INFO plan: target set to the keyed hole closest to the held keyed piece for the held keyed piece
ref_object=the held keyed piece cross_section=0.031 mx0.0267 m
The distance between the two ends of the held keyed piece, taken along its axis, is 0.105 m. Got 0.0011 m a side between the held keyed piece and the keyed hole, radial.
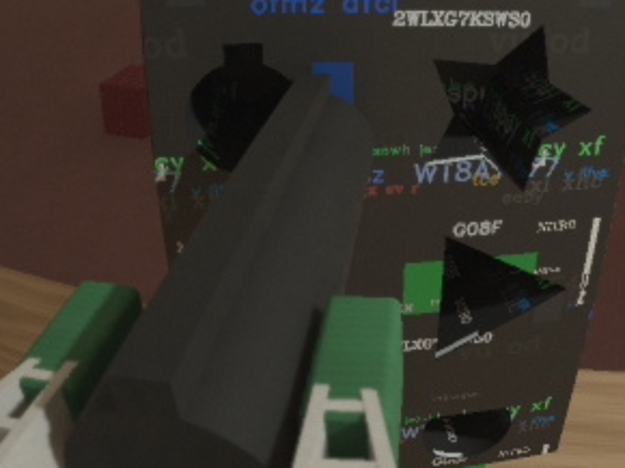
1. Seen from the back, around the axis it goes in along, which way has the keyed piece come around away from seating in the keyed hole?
Counterclockwise
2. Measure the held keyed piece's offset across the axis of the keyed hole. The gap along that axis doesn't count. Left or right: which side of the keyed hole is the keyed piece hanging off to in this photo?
right
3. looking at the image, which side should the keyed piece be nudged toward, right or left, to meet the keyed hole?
left
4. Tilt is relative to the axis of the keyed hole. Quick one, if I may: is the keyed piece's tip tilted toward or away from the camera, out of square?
Away
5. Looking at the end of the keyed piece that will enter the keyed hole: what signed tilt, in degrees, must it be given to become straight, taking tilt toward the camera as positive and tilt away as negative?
3°
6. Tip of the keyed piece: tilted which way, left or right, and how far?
13° to the right
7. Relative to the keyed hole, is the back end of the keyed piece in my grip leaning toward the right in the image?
No
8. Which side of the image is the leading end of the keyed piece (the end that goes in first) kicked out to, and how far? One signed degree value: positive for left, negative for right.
-13°
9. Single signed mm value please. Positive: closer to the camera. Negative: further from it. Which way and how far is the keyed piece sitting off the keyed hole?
-6
